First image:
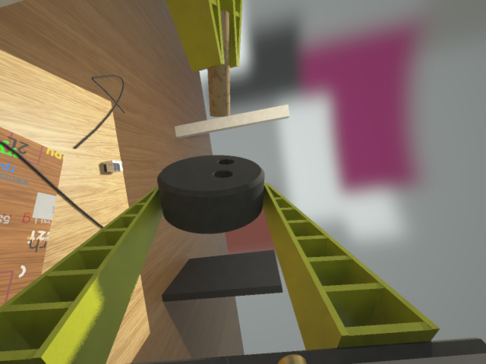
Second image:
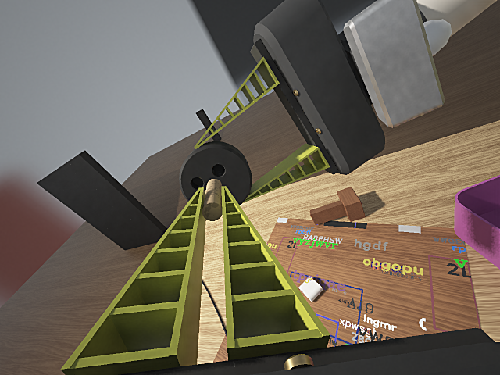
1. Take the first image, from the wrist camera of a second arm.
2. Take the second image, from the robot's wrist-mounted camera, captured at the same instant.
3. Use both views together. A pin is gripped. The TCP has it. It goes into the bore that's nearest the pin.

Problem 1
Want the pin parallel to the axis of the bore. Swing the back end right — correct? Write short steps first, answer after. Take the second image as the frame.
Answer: Leading end at (214, 185)
30 mm back along its center line: (213, 204)
If it were straight, that would be at (211, 205)
The difference has a component of 1.6 px right
At about 1.94 px/mm, that's 1.6 / 1.94 = 0.8 mm
Its back end leans asin(0.8 / 30) = 2° that way, so its leading end points left
Answer: no
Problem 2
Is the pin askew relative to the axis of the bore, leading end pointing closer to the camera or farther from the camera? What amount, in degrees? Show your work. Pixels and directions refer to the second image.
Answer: Leading end at (214, 185)
30 mm back along its center line: (213, 204)
If it were straight, that would be at (211, 205)
The difference has a component of 1.6 px closer to the camera
At about 1.75 px/mm, that's 1.6 / 1.75 = 0.9 mm
Its back end leans asin(0.9 / 30) = 2° that way, so its leading end points farther from the camera
Answer: farther, 2 deg
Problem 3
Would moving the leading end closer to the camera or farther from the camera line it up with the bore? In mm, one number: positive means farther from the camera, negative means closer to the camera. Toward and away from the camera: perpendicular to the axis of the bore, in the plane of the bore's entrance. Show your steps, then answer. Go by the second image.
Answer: The second image: leading end at (214, 185), bore at (218, 170)
The first image: leading end at (220, 115), bore at (223, 173)
Let g be the gap along the axis, d the offset away from the second image's camera, and s the offset to the right in the second image
s ≈ -1.4 mm
In the second image it looks 10.3 mm out along the axis: 0.28 g + 0.96 d + 0.01 s = 10.3
In the first image it looks 28.3 mm out along the axis: 0.93 g + 0.27 d - 0.25 s = 28.3
Solving: g = 29.4 mm, d = 2.2 mm
Answer: -2.2
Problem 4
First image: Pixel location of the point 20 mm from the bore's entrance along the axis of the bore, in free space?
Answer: (221, 135)
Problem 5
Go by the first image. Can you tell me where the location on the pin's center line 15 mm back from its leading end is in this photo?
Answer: (218, 80)
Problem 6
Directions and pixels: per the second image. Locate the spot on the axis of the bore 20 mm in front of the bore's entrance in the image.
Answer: (217, 178)
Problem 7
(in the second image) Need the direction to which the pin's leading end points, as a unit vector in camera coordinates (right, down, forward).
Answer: [-0.09, -0.31, 0.95]
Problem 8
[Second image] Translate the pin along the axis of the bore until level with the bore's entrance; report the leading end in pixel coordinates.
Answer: (216, 173)
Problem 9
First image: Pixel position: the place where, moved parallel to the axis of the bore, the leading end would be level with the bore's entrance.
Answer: (222, 172)
